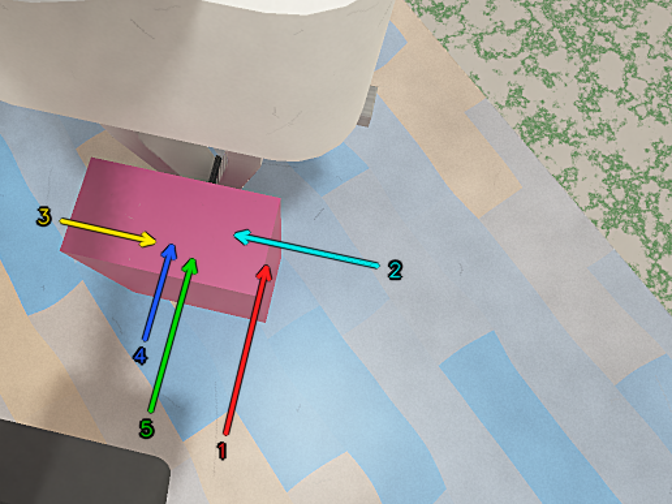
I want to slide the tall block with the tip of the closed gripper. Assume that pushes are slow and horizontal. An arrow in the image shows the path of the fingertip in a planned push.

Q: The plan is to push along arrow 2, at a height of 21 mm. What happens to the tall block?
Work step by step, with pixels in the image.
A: The push goes from (376, 265) to (236, 235).
In the image, it goes mostly left.
The center of mass is at (193, 254). Projected to the push's height, it's at (200, 263).
The push's line passes above the center of mass.
Pushing left, above the center of mass, turns it counterclockwise.
Answer: It slides, and turns counterclockwise by about 15° (seen from above).
